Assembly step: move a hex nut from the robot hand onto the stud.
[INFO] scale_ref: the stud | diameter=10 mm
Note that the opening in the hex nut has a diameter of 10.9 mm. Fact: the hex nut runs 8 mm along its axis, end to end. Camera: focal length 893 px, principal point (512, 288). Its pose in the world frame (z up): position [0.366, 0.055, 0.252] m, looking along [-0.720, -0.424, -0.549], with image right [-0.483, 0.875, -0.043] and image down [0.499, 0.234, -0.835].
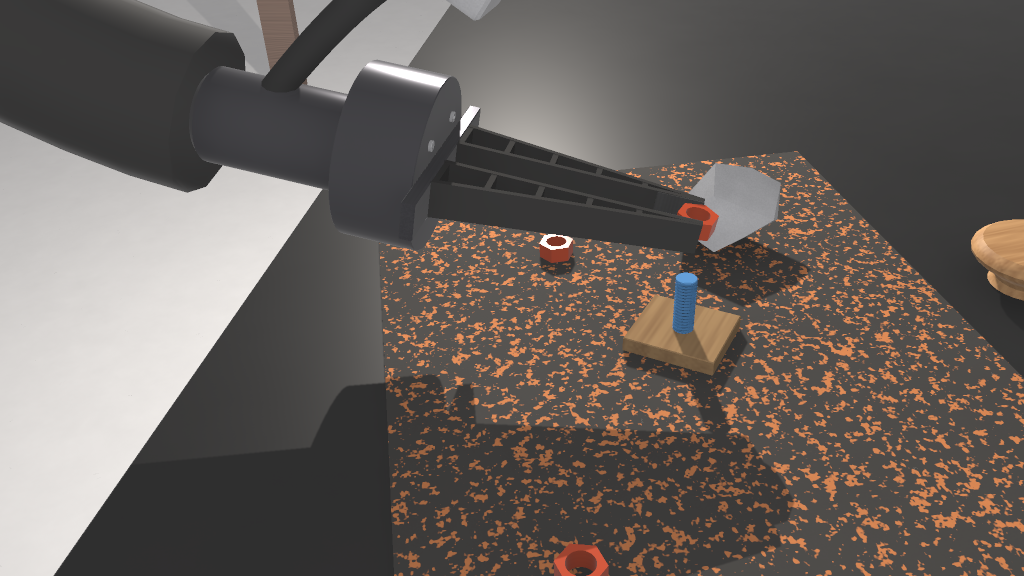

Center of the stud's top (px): (686, 278)
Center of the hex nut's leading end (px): (693, 230)
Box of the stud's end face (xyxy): [675, 272, 697, 283]
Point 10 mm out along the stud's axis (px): (688, 258)
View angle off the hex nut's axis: 58°
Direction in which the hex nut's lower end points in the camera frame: [-0.12, 0.78, 0.61]
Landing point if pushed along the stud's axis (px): (690, 267)
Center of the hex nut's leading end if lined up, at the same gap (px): (689, 240)
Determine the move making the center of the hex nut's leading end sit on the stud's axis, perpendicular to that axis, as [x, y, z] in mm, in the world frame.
[8.8, 1.3, 0.0]
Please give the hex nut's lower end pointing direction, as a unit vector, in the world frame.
[0.01, -0.18, -0.98]
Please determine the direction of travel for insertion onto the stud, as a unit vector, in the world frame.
[0.00, 0.00, -1.00]
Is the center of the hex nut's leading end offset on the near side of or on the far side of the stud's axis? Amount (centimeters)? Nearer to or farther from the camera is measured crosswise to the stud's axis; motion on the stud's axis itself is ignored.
Far side, 0.88 cm
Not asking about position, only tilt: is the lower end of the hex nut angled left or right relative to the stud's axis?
Left
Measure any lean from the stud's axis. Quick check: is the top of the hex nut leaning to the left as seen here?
No.
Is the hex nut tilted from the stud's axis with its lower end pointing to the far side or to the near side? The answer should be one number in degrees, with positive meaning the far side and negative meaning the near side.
3
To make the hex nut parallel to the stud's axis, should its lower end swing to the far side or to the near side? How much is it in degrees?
Near side, 3°
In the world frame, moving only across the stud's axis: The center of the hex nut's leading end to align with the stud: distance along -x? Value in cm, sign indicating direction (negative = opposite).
-0.88
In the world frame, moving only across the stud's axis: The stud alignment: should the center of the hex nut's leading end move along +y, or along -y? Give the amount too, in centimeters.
+y, 0.13 cm
